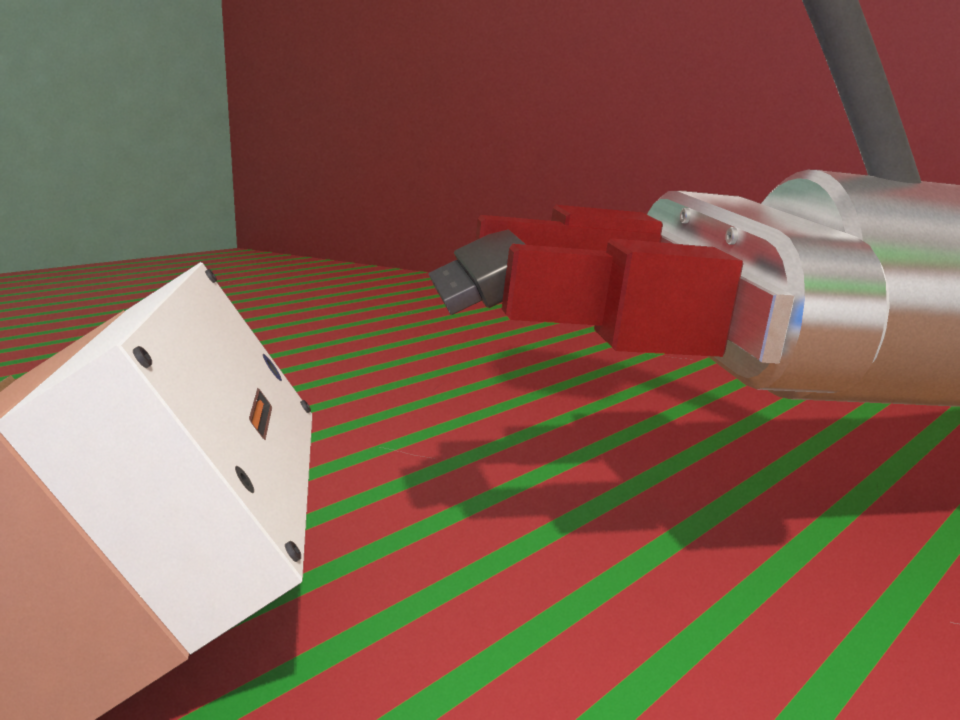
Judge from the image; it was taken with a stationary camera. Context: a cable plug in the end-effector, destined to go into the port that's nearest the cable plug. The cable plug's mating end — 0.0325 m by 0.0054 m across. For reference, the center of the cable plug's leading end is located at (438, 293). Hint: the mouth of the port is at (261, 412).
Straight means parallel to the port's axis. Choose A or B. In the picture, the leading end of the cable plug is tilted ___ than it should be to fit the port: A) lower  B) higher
B

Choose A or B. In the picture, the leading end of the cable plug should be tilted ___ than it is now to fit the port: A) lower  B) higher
A

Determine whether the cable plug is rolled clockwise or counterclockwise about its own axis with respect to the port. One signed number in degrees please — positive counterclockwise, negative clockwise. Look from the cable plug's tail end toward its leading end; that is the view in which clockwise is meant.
5

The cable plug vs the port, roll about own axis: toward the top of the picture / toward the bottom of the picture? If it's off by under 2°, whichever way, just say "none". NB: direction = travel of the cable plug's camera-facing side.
down

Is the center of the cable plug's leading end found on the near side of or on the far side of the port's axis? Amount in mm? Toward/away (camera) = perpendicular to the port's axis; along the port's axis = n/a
far side, 1.1 mm

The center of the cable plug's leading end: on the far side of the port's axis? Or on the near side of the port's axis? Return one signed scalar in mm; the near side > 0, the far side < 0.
-1.1

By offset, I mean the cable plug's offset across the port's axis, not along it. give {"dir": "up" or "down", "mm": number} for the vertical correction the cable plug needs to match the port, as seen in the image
{"dir": "down", "mm": 1.0}

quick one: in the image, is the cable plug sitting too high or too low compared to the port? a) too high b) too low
a

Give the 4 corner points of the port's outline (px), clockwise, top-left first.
(259, 390), (270, 404), (262, 437), (250, 421)

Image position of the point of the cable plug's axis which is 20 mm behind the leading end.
(499, 264)

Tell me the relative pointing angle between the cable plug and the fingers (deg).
30°

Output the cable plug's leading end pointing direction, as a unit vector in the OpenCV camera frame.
[-0.90, 0.44, -0.03]

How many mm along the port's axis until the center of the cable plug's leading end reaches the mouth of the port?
63.5 mm

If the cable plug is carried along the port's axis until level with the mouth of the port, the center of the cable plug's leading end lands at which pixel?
(259, 409)
